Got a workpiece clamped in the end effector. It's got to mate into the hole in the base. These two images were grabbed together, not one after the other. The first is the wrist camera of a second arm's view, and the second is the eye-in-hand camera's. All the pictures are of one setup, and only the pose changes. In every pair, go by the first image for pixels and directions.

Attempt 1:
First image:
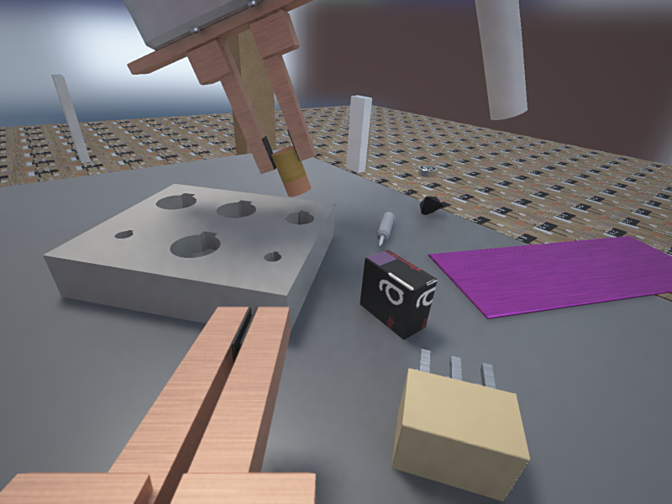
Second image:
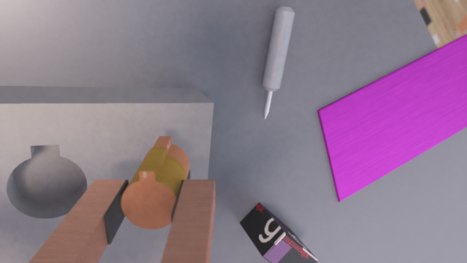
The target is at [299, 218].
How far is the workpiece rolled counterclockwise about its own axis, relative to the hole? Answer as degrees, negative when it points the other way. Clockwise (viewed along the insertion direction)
6

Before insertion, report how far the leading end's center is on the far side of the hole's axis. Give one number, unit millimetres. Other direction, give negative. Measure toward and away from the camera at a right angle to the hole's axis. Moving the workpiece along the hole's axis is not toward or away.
13.2

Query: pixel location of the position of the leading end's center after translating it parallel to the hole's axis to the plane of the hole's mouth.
[299, 210]

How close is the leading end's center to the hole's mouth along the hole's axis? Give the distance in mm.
13.6 mm

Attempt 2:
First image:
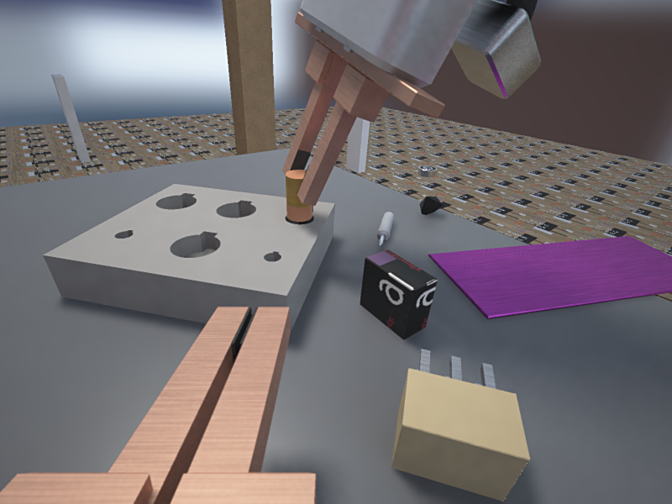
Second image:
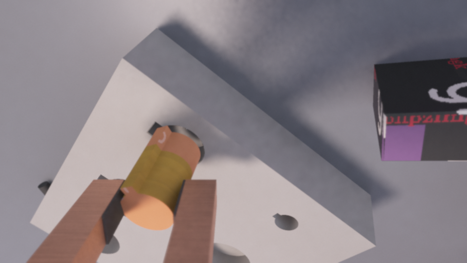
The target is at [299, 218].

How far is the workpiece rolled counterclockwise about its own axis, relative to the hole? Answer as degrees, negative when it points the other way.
-29

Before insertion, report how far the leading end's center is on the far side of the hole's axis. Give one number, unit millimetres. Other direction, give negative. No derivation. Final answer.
-0.3

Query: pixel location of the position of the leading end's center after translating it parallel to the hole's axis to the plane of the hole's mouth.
[299, 218]

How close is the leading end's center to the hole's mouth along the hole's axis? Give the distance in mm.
1.7 mm

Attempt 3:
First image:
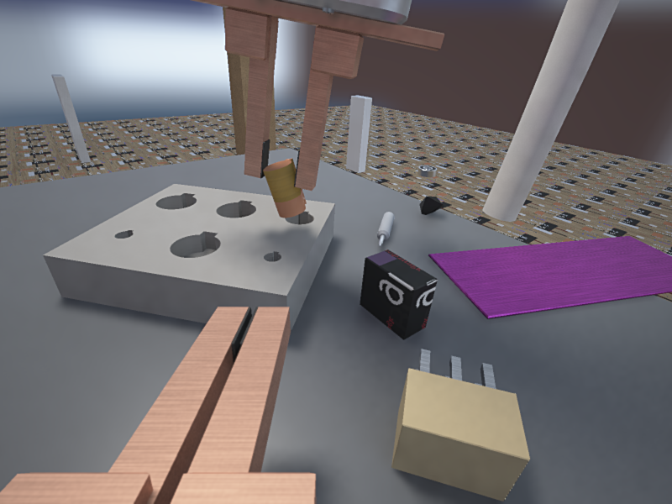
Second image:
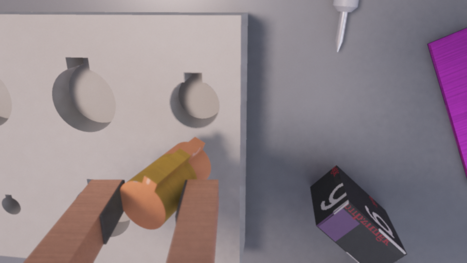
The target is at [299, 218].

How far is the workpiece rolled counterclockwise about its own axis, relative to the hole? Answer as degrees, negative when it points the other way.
-25

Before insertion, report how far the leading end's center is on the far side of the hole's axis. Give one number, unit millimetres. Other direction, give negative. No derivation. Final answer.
-17.8

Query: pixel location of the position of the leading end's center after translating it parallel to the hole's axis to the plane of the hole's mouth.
[292, 230]

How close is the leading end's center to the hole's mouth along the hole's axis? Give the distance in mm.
12.6 mm

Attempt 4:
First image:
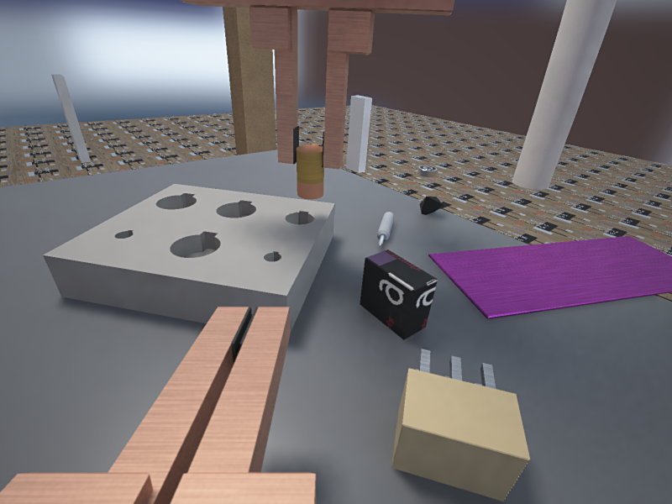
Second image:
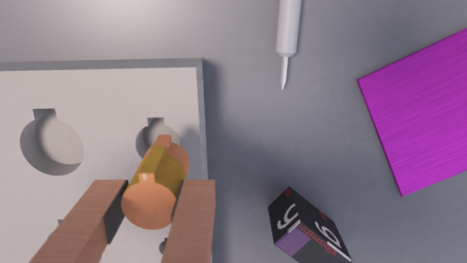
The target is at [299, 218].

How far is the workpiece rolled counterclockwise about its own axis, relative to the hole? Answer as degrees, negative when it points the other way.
-1

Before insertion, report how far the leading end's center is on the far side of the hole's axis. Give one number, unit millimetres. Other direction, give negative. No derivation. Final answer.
-1.5

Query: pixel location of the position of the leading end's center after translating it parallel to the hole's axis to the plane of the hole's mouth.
[310, 219]

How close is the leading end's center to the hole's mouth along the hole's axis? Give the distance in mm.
17.6 mm

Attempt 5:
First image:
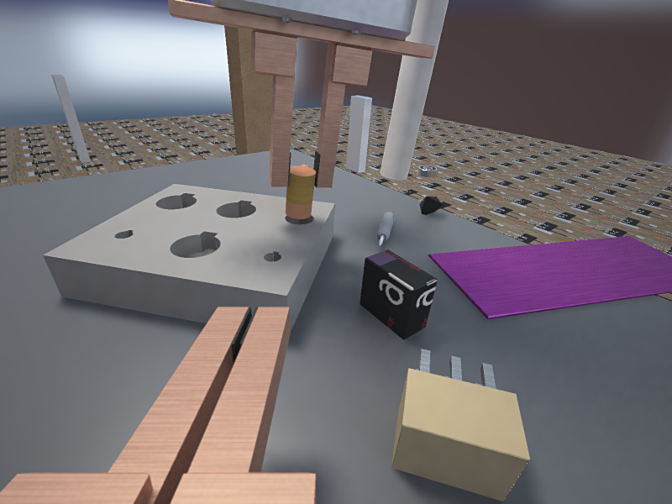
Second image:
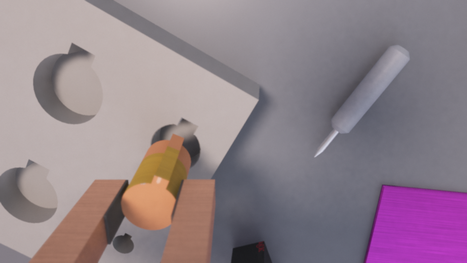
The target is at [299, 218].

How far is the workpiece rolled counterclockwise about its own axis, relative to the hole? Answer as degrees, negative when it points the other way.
5

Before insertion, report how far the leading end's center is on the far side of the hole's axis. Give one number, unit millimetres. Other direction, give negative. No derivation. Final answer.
-3.1

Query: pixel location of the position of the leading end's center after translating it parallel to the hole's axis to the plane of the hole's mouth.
[298, 220]

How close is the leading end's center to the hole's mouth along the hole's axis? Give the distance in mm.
5.1 mm
